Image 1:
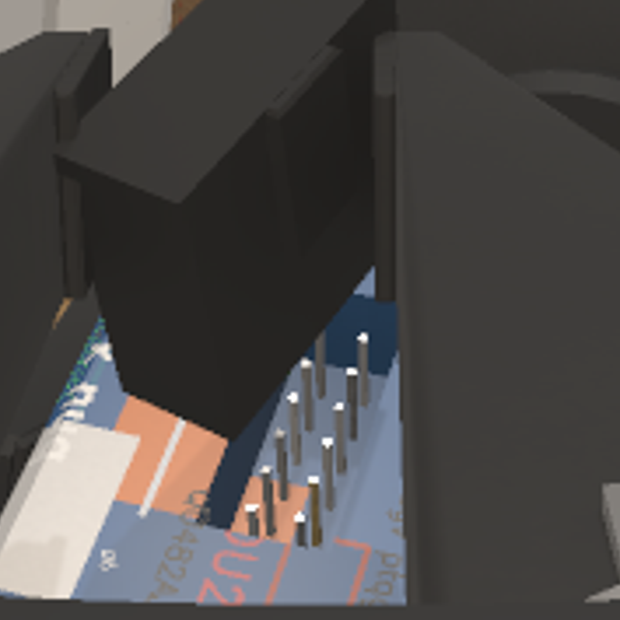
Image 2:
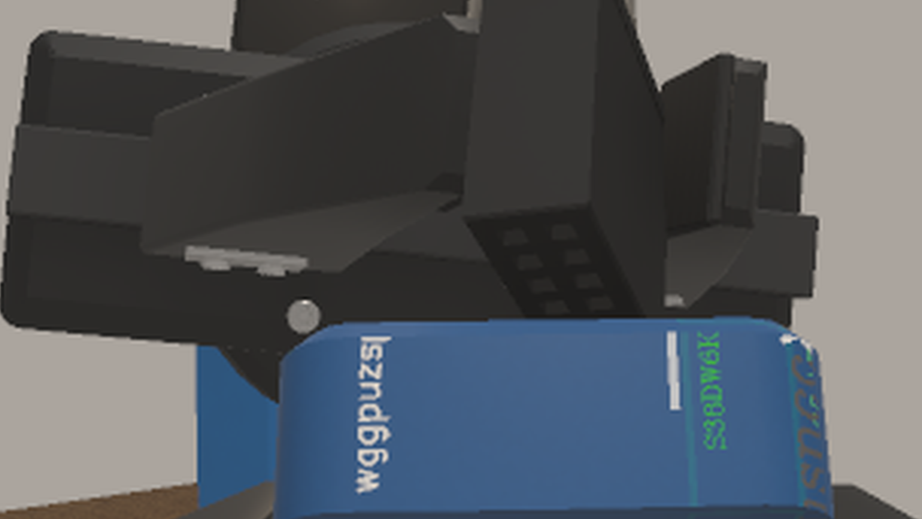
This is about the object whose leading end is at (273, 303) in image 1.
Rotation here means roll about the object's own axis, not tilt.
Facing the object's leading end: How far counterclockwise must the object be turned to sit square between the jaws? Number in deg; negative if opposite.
-31
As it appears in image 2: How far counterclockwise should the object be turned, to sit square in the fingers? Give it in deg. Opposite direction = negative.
-31
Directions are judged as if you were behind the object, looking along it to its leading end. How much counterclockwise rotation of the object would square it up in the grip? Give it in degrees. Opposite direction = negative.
+31
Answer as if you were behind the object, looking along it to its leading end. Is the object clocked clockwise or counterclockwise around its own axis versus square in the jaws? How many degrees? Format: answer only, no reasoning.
clockwise, 31 deg
